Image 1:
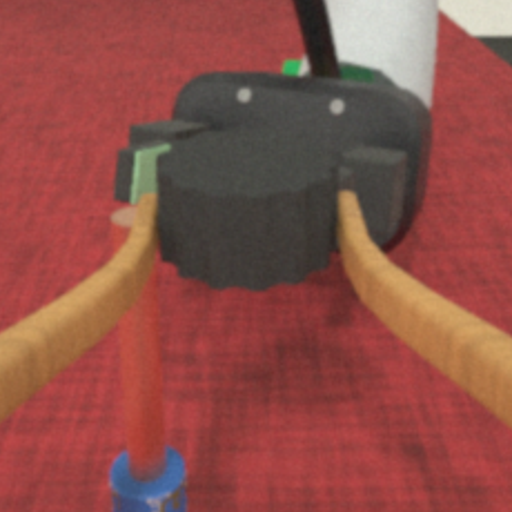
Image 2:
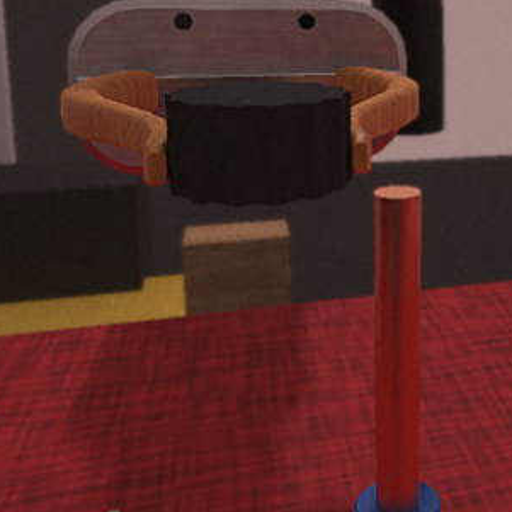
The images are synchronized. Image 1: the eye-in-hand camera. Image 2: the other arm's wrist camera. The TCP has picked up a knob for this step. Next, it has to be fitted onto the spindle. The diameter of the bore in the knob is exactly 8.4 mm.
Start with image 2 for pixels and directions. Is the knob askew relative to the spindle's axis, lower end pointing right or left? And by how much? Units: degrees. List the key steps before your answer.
Lower end at [263, 182]
10 mm back along its center line: [261, 127]
If it were straight, that would be at [261, 127]
The difference has a component of 0.1 px left
At about 5.85 px/mm, that's 0.1 / 5.85 = 0.0 mm
Its upper end leans asin(0.0 / 10) = 0° that way
Answer: 0°

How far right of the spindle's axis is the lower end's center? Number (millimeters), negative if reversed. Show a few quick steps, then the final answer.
Lower end at [263, 182], spindle at [397, 191]
Gap along the axis ≈ 0.2 mm
Pushed straight on, it lands at [263, 183]
Its miss has a component of 134.2 px left
Scale that way ≈ 5.77 px/mm
Offset = 134.2 / 5.77 = 23.3 mm
Answer: -23.3

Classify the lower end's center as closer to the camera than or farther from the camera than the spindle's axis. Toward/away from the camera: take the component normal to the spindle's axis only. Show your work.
Image 2: lower end at [263, 182], spindle at [397, 191]
Image 1: lower end at [247, 243], spindle at [132, 216]
Let g be the gap along the axis, d the offset away from image 2's camera, and s the offset to the right in image 2
s ≈ -23.2 mm
In image 2 it looks 2.0 mm out along the axis: 0.97 g + 0.26 d + 0.02 s = 2.0
In image 1 it looks -6.5 mm out along the axis: 0.9 g - 0.42 d + 0.12 s = -6.5
Solving: g = 0.1 mm, d = 9.1 mm
Answer: Farther

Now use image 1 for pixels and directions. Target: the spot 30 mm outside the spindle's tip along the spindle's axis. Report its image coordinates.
[123, 65]

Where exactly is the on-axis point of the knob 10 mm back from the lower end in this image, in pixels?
[247, 192]

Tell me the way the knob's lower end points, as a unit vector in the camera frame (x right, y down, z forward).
[0.01, 0.96, 0.30]

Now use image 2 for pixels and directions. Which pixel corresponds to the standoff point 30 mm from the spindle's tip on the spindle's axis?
[397, 18]

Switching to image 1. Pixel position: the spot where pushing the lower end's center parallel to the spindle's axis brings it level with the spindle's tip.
[247, 244]

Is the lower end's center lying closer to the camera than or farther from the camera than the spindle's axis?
Closer
